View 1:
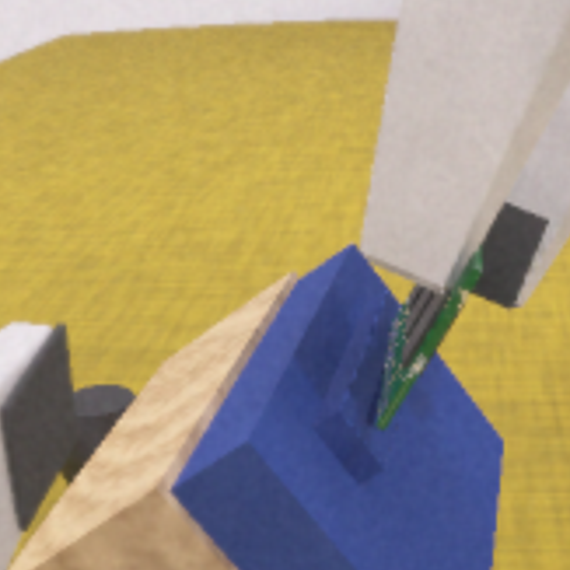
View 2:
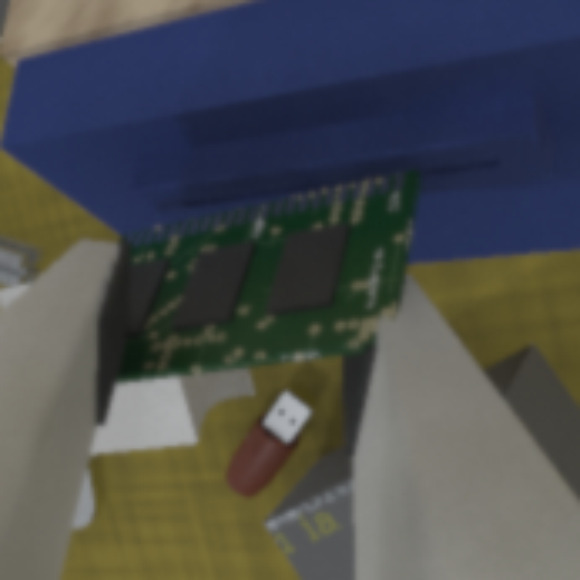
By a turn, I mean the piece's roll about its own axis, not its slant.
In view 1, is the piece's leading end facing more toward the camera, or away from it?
Away
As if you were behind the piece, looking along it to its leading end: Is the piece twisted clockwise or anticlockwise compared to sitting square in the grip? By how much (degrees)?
Anticlockwise, 30°
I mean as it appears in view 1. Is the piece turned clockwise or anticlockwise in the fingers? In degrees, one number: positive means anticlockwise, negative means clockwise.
30
